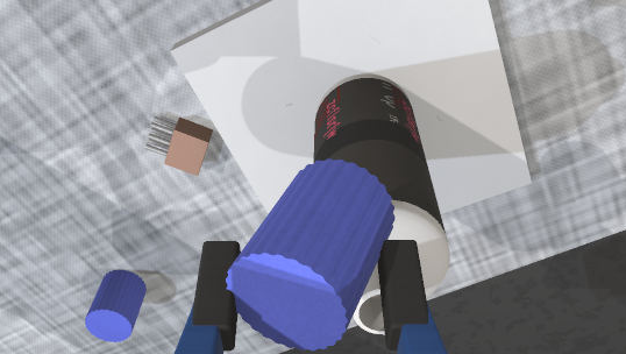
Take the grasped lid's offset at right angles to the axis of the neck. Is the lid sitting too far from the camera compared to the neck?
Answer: No
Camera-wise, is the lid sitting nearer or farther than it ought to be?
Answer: nearer
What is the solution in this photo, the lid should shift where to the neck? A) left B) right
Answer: B
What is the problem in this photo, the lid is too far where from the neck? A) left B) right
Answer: A
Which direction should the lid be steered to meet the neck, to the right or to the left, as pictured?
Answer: It should be steered to the right.
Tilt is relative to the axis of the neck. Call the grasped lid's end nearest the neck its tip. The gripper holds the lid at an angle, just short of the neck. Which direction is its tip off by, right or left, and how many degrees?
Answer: Right, 20.5 degrees
